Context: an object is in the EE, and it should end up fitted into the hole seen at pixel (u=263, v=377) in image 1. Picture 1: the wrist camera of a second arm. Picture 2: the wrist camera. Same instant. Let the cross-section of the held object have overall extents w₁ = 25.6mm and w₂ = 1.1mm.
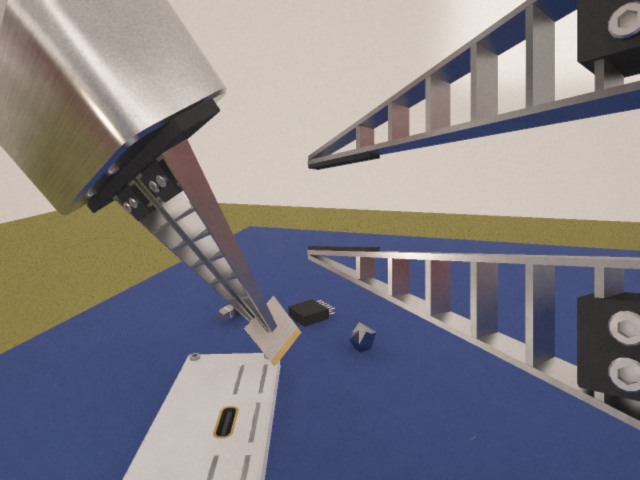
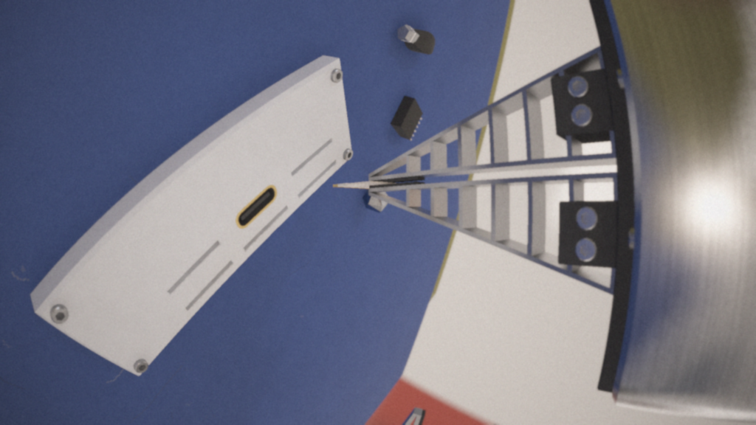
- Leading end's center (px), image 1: [288, 348]
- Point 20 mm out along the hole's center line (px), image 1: [261, 344]
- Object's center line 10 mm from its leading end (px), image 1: [277, 335]
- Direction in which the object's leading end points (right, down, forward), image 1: [0.54, 0.79, 0.27]
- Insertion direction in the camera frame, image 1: [0.02, 0.96, 0.27]
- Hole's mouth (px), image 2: [318, 178]
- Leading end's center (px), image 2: [354, 186]
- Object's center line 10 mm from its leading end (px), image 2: [367, 185]
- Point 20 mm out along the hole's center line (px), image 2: [353, 194]
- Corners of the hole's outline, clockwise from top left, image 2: [298, 194], [336, 159], [336, 163], [299, 198]
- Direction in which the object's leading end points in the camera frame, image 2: [-0.66, 0.00, 0.75]
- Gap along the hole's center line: 9.2 mm
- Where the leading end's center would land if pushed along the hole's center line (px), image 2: [340, 180]
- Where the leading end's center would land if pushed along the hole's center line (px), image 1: [288, 363]
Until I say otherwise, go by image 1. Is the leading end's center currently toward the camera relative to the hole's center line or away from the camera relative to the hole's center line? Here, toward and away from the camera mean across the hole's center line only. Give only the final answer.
Away
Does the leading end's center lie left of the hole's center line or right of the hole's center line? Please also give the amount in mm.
Right, 14.2 mm
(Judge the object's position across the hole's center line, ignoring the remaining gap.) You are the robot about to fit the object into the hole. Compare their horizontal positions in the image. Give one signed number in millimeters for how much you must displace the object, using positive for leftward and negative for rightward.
+14.2 mm
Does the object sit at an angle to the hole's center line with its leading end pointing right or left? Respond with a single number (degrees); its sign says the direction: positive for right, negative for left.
32
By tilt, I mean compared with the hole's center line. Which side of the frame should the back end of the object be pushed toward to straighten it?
Right
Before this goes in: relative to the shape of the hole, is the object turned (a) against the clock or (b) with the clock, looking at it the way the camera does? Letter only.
b
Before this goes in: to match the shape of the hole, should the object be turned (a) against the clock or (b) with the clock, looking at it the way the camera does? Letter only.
a
